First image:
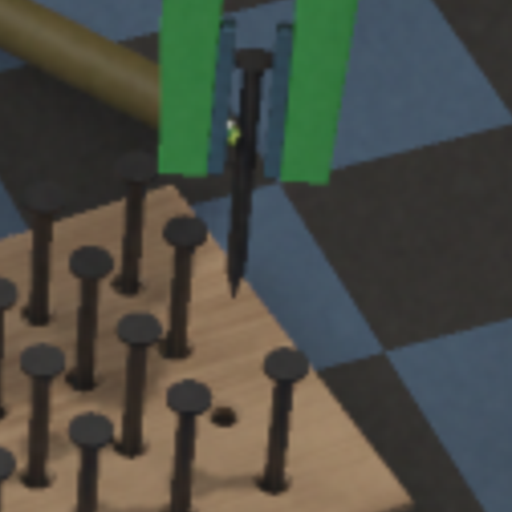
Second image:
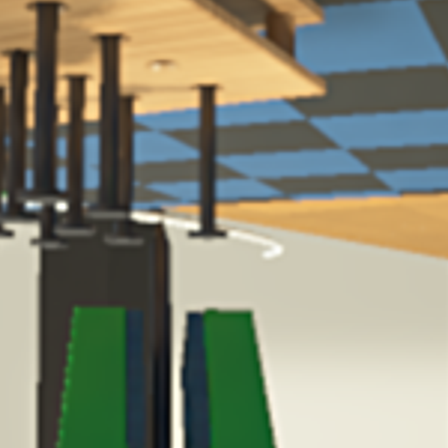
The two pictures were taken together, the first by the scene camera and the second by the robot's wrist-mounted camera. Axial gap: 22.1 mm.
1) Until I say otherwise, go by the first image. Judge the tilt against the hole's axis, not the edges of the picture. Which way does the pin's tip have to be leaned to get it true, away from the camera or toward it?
Away
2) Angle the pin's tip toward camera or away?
away
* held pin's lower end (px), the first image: (233, 297)
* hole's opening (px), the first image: (224, 413)
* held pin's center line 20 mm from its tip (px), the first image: (245, 161)
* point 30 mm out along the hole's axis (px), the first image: (238, 259)
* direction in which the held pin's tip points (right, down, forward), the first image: [0.01, 0.88, 0.48]
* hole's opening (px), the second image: (163, 65)
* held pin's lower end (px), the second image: (161, 218)
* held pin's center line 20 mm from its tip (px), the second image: (162, 354)
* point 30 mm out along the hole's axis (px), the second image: (162, 275)
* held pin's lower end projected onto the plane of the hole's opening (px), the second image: (161, 63)
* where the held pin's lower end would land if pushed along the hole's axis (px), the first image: (222, 410)
